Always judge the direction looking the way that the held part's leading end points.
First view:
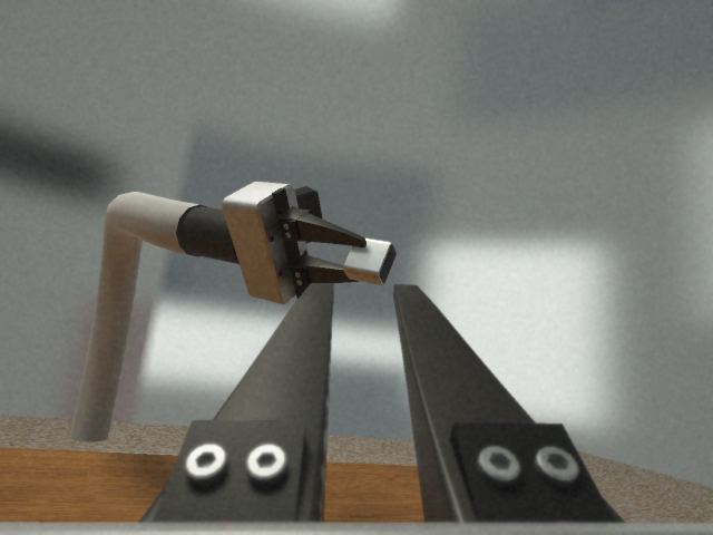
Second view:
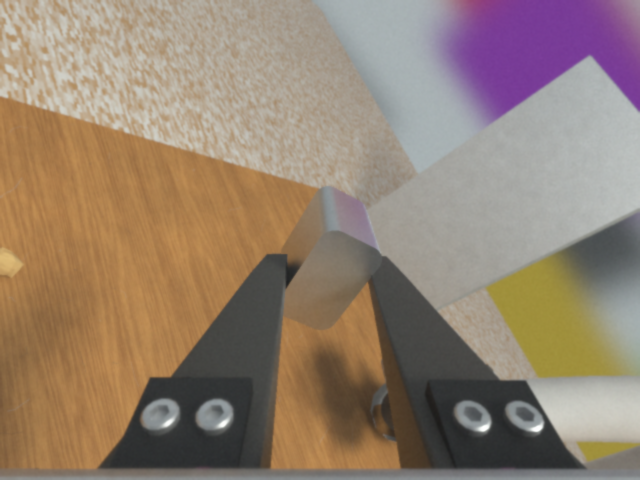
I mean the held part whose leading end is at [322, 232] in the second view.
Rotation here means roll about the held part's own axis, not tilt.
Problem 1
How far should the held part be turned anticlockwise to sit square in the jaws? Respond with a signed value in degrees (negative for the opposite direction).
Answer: +28.3
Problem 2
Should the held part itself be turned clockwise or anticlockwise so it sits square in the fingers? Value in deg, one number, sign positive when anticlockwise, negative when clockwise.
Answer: +28.3
